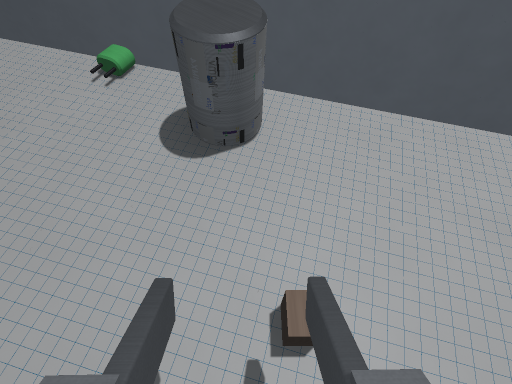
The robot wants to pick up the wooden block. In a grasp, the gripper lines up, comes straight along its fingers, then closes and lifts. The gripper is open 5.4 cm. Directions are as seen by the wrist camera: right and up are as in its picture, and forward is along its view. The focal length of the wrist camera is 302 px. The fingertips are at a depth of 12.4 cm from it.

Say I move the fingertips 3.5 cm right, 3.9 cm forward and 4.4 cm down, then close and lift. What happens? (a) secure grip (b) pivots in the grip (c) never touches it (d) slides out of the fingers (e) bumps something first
c
